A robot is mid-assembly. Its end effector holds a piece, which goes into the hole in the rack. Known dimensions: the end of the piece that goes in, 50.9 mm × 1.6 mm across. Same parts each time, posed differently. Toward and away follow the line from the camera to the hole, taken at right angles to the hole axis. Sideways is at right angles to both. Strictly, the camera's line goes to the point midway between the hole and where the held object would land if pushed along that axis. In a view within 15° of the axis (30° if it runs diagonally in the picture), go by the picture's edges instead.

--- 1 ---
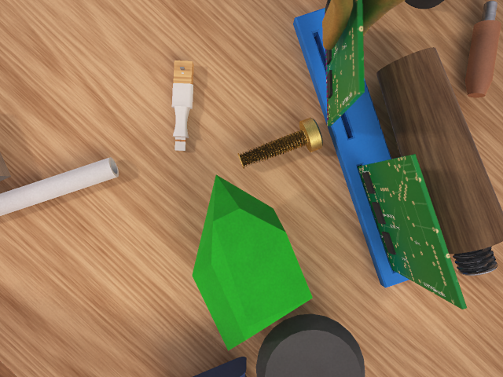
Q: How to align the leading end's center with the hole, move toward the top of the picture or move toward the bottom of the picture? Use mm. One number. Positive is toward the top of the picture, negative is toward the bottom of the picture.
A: -5
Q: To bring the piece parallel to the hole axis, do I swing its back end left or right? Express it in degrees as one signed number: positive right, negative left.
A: 4
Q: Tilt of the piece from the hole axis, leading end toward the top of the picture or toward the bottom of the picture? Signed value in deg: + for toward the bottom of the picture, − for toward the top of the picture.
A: -1
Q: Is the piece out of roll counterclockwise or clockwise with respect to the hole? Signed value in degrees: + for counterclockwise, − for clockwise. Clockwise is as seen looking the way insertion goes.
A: -17
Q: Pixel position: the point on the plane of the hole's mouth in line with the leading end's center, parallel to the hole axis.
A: (324, 74)

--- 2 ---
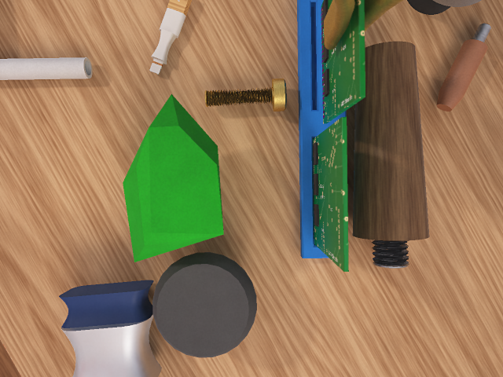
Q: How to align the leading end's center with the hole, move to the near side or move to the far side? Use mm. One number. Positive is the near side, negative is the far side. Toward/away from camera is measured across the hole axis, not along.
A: -7
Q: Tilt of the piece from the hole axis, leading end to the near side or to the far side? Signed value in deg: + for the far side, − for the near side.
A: 3
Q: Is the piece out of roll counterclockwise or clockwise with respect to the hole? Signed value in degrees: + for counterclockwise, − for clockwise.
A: 1
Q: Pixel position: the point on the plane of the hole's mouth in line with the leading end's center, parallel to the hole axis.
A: (318, 74)

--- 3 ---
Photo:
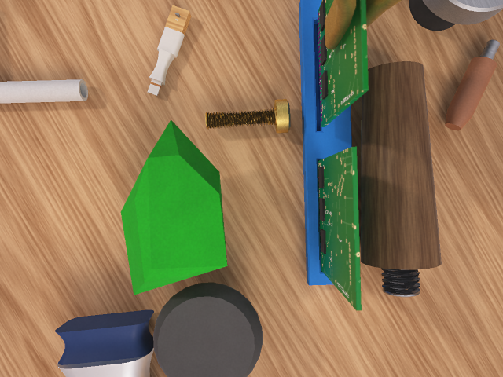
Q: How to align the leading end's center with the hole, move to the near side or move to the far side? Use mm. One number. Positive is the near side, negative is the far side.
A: 0
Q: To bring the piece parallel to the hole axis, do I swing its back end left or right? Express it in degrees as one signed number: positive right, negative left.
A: 0
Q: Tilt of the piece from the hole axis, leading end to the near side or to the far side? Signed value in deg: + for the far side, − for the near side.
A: 0
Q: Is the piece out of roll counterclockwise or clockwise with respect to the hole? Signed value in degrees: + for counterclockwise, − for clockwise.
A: 0
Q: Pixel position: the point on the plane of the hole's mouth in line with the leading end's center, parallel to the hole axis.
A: (318, 74)

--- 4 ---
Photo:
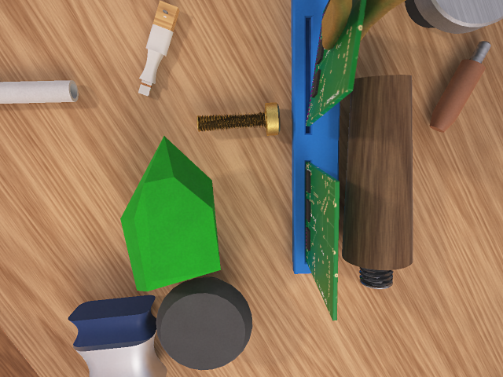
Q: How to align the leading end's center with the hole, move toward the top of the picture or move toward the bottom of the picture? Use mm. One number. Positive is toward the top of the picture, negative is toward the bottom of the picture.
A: -3
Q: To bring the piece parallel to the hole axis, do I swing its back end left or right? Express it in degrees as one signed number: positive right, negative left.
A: -1
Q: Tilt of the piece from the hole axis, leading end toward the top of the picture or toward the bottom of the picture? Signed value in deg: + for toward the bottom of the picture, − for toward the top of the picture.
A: 10
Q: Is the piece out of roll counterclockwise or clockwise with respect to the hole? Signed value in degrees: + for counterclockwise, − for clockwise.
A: -10
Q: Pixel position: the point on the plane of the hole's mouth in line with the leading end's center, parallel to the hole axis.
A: (313, 71)

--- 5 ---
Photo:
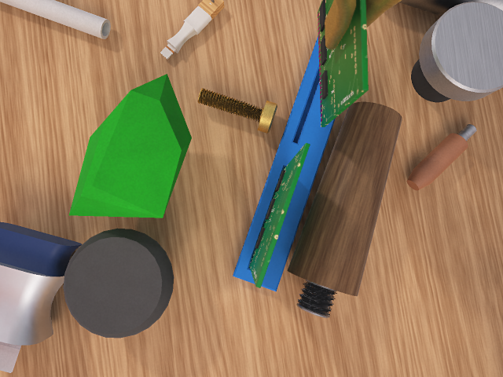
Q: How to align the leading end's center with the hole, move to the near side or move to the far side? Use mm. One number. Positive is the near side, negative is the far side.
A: 3
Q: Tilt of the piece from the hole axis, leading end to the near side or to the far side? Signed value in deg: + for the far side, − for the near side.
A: 6
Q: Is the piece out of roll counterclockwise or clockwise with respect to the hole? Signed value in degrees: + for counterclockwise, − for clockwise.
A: 21
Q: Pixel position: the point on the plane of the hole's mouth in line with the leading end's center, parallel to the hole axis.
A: (310, 88)

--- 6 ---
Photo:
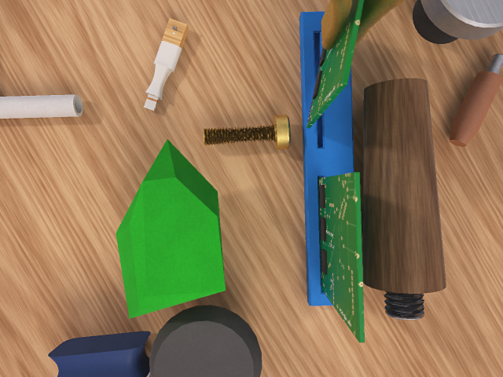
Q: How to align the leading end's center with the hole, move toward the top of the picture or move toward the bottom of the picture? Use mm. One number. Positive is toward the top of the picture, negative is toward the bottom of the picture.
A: -7
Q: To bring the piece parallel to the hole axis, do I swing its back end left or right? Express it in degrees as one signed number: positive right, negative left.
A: 0
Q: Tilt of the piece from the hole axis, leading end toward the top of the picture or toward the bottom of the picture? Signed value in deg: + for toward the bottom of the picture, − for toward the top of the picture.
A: 2
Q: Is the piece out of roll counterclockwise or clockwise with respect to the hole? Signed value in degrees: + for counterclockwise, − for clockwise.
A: -13
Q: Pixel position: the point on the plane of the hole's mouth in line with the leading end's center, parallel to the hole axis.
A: (318, 74)

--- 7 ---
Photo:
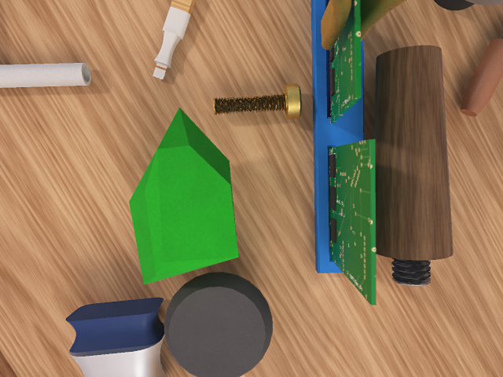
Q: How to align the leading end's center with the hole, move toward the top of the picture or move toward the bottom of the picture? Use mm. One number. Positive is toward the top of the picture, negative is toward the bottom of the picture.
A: 3
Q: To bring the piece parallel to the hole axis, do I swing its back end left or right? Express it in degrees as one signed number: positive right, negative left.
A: 6
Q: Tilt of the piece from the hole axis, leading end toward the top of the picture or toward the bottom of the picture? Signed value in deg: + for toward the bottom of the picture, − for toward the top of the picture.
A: 0
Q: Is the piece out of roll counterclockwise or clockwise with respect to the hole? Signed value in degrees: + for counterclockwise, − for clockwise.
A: 0
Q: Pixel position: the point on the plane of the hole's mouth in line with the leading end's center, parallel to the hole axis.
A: (331, 65)
